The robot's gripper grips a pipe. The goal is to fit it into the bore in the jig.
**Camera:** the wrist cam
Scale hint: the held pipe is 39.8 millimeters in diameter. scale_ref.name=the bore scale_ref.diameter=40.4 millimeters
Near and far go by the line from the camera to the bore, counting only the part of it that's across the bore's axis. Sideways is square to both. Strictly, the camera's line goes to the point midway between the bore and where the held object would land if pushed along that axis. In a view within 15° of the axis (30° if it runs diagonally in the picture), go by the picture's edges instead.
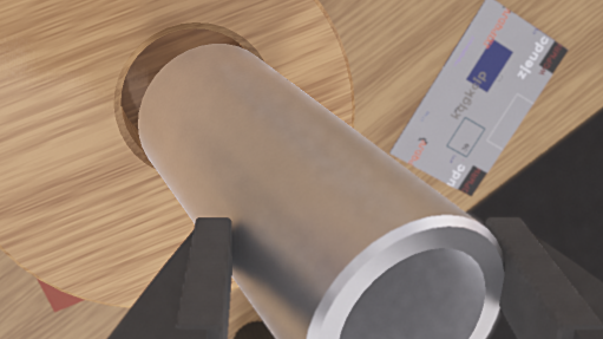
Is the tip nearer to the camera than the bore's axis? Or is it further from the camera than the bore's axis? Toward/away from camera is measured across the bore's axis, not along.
Further

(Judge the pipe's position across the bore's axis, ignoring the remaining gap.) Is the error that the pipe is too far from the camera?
Yes

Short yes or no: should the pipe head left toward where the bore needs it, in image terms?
Yes

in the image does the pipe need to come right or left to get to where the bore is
left

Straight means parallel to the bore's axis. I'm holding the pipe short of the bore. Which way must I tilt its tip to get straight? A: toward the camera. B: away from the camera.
B

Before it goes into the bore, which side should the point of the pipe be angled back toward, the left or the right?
It should be angled back toward the right.

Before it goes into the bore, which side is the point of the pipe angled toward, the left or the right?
It's angled toward the left.
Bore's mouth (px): x=195, y=102
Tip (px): x=210, y=116
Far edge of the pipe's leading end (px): x=239, y=170
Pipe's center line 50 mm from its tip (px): x=297, y=204
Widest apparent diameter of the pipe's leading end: 150 px
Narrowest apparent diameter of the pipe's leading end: 128 px
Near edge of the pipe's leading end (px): x=179, y=55
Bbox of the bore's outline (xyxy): [121, 30, 266, 171]
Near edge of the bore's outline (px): x=160, y=39
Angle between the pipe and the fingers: 25.7°
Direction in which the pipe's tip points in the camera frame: [-0.42, -0.41, 0.81]
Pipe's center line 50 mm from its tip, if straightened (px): x=252, y=188
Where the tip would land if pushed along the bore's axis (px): x=204, y=105
